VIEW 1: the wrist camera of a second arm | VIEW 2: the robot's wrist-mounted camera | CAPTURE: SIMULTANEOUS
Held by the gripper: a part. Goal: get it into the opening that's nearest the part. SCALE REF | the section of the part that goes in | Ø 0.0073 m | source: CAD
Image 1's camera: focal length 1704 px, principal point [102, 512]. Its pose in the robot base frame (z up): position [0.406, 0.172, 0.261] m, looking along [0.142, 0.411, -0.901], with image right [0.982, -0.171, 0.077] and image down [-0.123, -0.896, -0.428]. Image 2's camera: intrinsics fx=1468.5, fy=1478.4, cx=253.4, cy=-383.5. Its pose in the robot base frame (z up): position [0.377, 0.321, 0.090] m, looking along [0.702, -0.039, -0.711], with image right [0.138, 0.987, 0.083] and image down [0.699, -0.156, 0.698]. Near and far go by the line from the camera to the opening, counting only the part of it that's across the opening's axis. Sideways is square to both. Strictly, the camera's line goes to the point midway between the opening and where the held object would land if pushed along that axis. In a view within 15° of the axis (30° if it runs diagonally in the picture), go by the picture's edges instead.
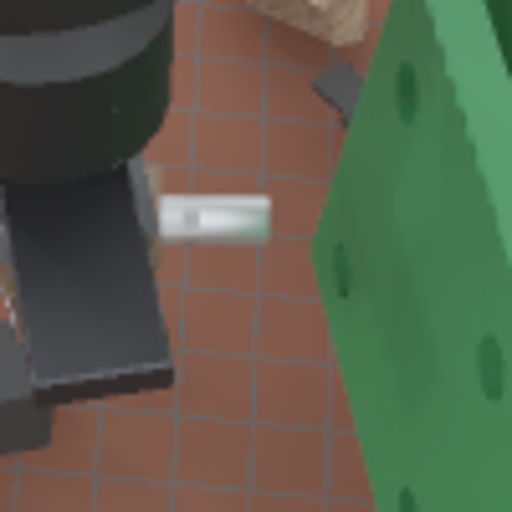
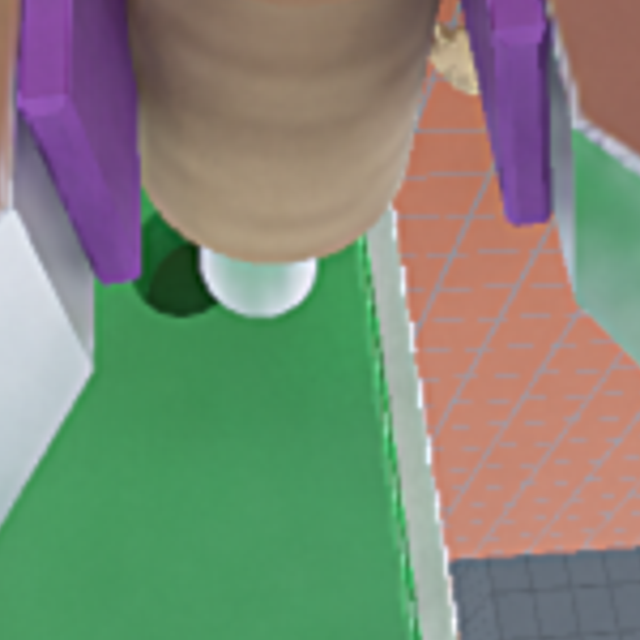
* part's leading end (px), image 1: [267, 222]
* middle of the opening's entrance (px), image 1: [341, 271]
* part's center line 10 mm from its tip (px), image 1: [200, 221]
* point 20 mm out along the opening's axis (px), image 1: [214, 284]
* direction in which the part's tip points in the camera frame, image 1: [1.00, 0.01, 0.00]
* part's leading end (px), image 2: [258, 261]
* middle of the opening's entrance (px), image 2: [185, 257]
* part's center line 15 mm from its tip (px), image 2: [269, 136]
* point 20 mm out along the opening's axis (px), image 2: [131, 131]
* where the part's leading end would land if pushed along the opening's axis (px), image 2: [280, 325]
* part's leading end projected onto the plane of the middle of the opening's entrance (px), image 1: [339, 214]

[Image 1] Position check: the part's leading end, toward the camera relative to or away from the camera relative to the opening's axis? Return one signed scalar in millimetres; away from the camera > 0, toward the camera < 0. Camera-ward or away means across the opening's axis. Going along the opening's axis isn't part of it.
-1

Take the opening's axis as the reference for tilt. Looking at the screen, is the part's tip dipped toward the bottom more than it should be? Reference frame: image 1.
Yes

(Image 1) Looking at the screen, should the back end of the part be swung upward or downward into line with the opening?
downward

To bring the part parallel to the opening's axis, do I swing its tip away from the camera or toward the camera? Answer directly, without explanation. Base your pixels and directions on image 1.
away

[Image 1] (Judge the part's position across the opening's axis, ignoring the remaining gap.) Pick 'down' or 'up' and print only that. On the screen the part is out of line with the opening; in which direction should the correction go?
down

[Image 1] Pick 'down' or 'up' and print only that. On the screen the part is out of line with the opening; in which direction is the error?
up

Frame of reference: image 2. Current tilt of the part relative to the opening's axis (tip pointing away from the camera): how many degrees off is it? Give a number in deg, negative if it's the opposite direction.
0
